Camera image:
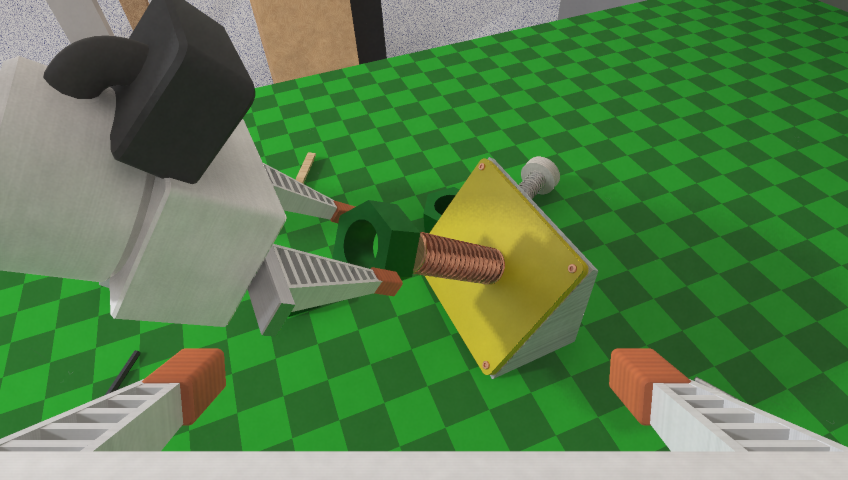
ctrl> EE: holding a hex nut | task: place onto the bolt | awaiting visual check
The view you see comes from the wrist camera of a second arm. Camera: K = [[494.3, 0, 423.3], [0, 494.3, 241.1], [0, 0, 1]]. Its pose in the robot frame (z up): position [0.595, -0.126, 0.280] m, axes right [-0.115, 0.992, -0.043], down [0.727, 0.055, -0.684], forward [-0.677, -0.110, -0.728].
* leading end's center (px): (389, 246)
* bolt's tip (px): (411, 251)
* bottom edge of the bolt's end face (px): (407, 271)
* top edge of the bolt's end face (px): (414, 231)
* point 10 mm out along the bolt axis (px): (396, 249)
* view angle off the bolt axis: 51°
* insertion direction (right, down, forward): [0.75, 0.15, 0.65]
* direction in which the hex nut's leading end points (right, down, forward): [0.65, 0.05, 0.76]
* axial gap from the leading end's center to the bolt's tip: 0.0155 m
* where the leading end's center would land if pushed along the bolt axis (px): (412, 250)
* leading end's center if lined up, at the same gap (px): (388, 247)
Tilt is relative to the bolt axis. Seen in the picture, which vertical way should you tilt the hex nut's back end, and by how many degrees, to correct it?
Up, 5°
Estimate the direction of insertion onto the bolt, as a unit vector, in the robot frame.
[-0.41, 0.68, -0.61]
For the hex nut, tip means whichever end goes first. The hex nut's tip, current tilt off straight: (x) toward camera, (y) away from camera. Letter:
y
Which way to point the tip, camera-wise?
Toward the camera.
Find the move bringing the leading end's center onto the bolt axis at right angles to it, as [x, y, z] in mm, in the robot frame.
[-0.2, -0.9, -0.9]
